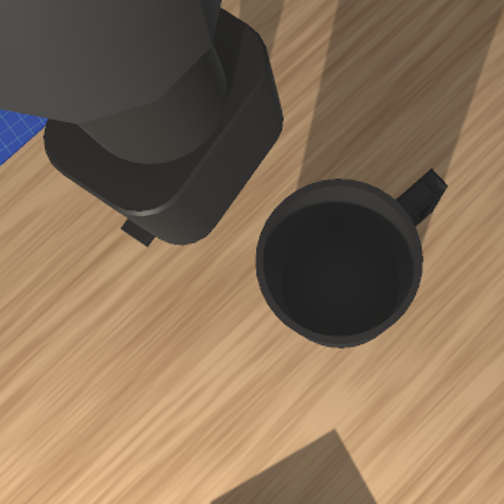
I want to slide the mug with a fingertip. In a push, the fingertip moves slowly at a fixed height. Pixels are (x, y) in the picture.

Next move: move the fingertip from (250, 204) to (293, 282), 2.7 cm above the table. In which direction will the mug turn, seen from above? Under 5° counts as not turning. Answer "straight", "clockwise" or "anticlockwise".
anticlockwise
